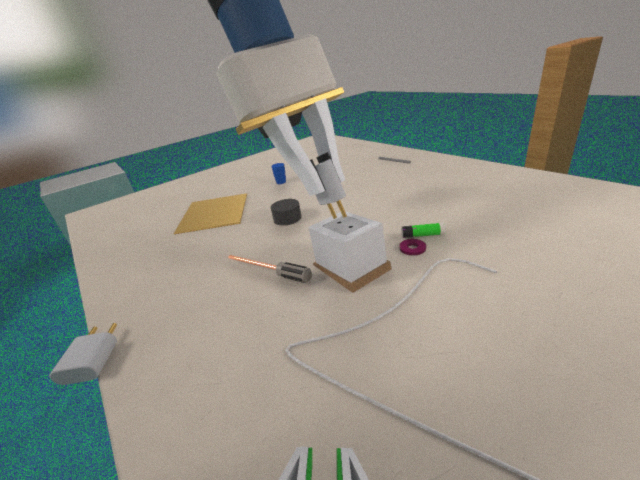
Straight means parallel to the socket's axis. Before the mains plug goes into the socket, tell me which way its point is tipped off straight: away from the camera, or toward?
Toward

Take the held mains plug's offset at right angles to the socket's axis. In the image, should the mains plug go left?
No

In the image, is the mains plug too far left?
Yes

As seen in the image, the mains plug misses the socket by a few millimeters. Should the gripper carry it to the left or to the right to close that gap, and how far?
To the right, 3.5 mm

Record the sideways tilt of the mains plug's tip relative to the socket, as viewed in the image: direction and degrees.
Right, 14°

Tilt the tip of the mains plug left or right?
Left

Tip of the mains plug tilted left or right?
Right
